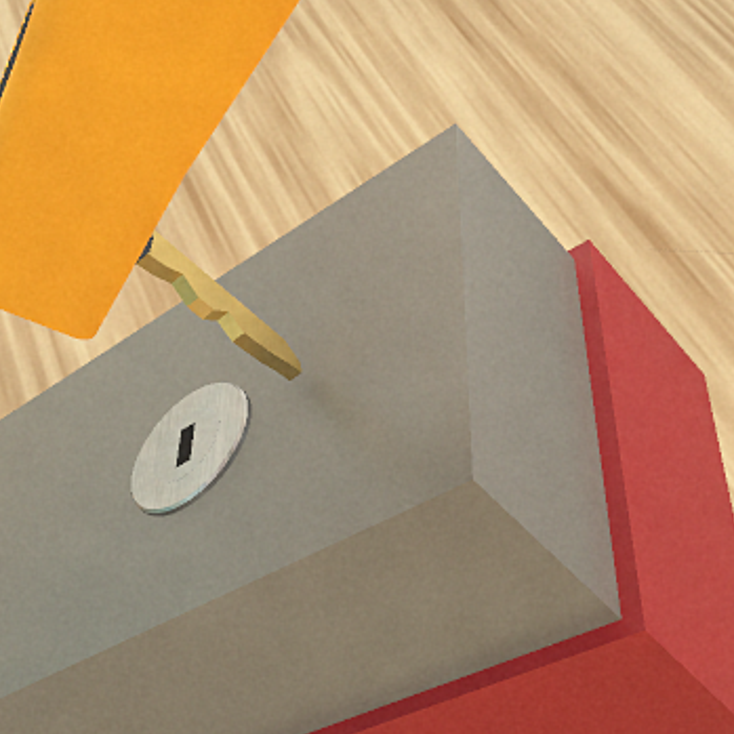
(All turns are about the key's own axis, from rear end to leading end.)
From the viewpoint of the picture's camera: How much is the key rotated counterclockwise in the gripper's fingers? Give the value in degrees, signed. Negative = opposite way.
+8
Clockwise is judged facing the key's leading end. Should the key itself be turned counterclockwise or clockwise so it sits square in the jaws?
counterclockwise
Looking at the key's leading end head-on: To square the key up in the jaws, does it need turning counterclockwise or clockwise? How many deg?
counterclockwise, 8°
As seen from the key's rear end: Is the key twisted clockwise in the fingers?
no
